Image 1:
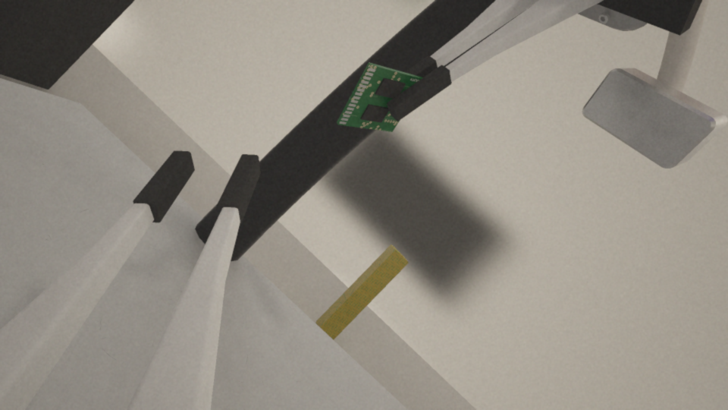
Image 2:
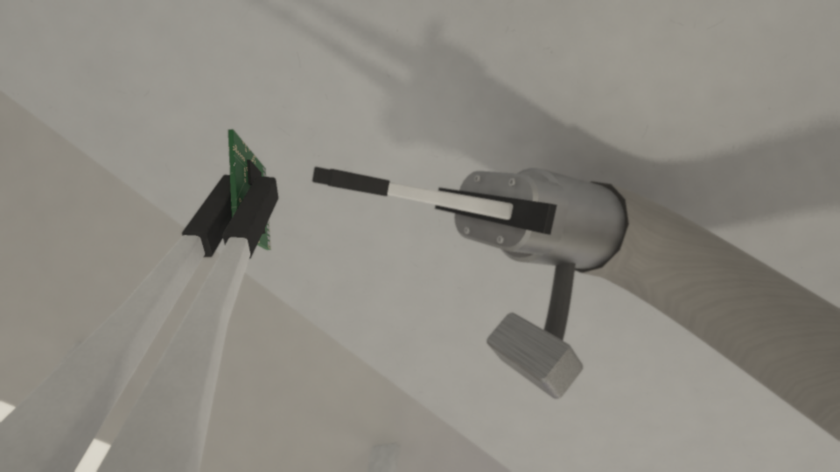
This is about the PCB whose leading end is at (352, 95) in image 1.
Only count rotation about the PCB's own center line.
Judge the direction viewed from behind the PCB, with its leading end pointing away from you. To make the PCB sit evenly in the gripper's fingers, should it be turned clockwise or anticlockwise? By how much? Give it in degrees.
9° clockwise
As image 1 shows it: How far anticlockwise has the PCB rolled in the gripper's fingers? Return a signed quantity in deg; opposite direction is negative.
-9
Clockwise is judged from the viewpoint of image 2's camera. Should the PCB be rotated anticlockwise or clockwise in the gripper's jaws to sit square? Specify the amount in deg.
9° clockwise
